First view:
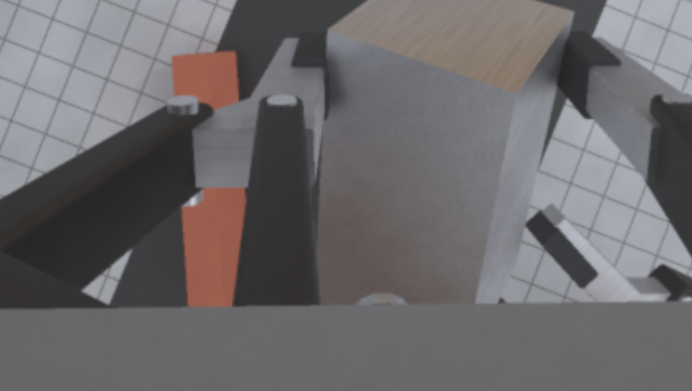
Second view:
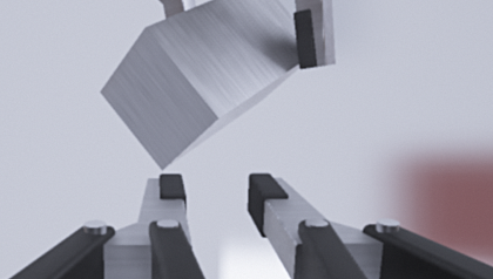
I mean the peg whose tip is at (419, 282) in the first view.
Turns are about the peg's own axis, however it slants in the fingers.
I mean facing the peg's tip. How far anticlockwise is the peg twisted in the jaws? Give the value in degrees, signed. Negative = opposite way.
29.7
